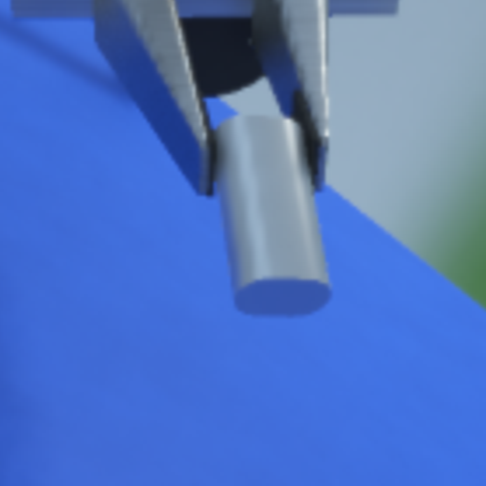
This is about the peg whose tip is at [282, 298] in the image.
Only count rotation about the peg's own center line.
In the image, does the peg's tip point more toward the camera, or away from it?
toward
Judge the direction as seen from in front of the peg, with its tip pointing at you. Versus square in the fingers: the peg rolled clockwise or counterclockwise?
clockwise
